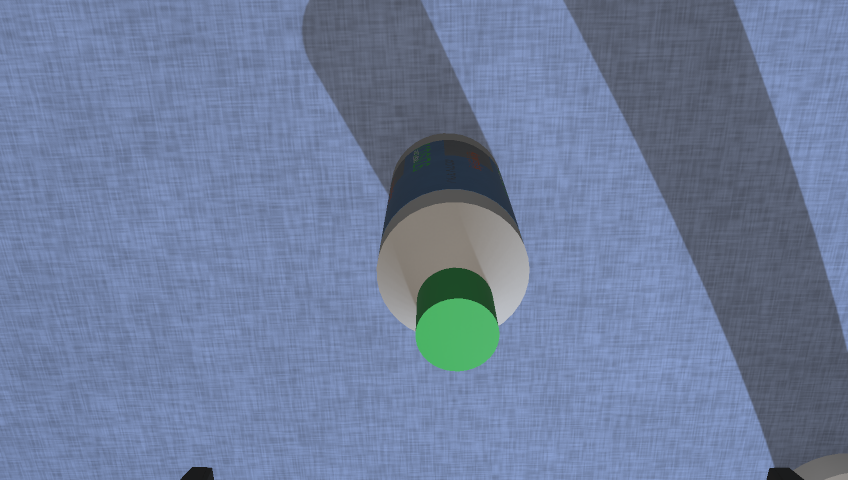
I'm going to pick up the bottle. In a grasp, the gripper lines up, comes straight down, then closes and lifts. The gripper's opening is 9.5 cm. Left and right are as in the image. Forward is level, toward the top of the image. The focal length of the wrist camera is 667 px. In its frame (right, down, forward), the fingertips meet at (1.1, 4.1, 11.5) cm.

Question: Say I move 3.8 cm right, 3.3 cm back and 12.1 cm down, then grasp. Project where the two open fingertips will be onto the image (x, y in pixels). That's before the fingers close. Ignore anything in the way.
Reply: (432, 309) and (697, 309)

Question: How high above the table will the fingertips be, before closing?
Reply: 13.9 cm

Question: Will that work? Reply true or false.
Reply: false
